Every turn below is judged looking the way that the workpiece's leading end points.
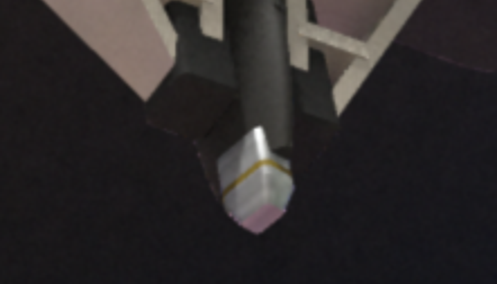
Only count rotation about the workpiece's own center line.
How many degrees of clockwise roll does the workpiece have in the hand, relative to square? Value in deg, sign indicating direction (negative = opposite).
-11.6
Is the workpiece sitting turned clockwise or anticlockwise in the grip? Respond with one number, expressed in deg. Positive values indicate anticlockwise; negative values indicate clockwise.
+11.6
